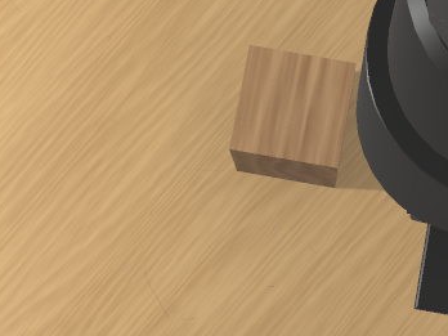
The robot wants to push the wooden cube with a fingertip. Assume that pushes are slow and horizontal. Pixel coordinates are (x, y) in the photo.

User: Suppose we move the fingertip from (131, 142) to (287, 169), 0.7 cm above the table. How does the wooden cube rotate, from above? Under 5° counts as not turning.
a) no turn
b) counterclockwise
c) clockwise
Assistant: b
